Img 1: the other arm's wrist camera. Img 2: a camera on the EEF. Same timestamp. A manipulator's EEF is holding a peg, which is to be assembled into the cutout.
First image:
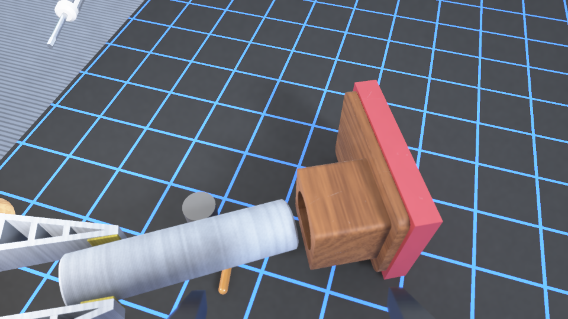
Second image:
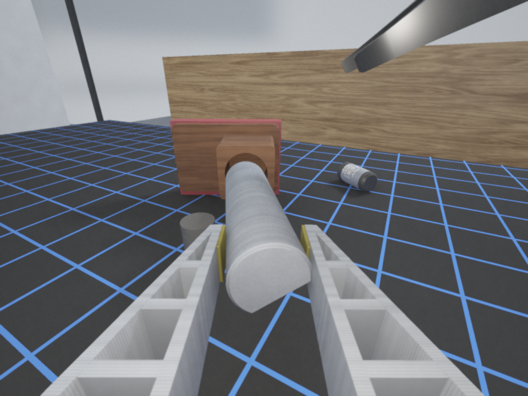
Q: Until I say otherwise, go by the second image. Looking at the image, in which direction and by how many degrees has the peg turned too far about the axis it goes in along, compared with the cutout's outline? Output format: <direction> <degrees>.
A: counterclockwise 29

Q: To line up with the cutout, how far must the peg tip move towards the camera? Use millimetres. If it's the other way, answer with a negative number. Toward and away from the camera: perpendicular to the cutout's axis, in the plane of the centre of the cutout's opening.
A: 2.2

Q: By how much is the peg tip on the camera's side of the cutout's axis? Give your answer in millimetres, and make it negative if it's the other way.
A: -2.2

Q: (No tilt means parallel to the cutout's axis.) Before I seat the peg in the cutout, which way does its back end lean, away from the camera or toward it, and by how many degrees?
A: Toward the camera, by 6 degrees.
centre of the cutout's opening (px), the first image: (304, 220)
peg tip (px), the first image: (289, 224)
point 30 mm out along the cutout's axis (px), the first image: (250, 229)
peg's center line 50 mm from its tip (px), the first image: (200, 248)
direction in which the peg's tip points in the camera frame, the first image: [0.94, -0.22, 0.25]
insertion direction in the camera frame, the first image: [0.98, -0.15, 0.11]
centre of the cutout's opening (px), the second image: (246, 173)
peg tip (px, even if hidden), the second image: (245, 180)
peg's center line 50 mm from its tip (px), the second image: (251, 206)
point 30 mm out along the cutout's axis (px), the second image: (243, 189)
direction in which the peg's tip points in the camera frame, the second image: [-0.14, -0.36, 0.92]
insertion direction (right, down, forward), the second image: [0.00, -0.43, 0.90]
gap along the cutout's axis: 8.0 mm
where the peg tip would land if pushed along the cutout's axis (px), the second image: (246, 176)
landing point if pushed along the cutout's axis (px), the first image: (303, 221)
